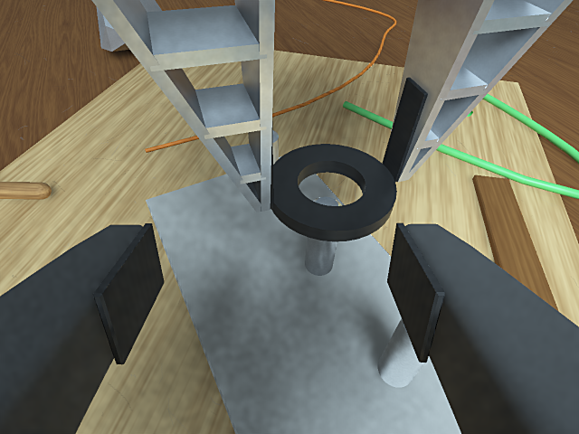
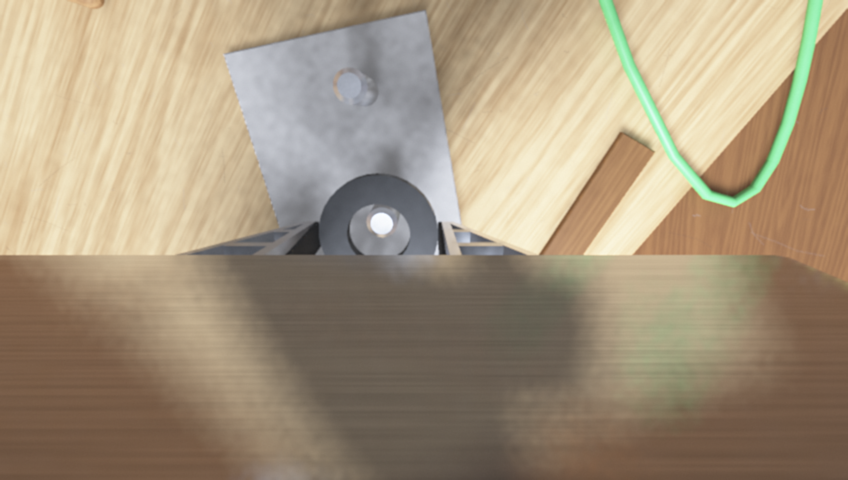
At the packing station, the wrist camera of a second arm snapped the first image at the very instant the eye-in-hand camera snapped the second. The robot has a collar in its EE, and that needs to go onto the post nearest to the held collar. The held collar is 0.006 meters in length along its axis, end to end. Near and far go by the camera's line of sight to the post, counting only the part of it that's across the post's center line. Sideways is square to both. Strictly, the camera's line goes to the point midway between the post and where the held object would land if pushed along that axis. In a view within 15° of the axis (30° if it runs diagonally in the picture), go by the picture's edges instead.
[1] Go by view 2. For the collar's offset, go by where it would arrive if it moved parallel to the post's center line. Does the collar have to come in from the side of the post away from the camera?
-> Yes
